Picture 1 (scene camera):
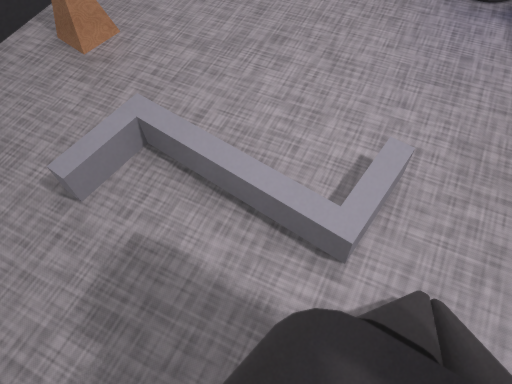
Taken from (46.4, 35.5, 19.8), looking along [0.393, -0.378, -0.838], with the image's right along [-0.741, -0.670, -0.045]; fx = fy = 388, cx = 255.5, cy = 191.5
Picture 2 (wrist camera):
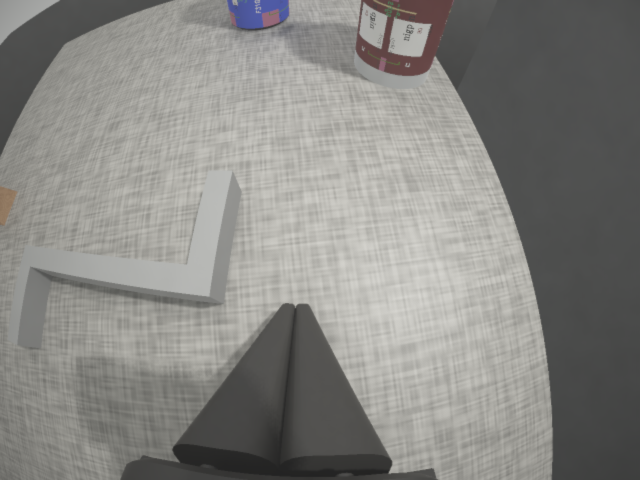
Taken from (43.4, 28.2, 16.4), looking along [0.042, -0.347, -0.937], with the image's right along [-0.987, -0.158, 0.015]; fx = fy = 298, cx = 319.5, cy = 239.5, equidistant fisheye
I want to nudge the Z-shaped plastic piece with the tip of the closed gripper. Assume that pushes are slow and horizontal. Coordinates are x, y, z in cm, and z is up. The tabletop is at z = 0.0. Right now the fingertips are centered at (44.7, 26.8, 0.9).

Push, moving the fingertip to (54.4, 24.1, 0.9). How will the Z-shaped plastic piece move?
It slides, and turns counterclockwise by about 10° (seen from above).
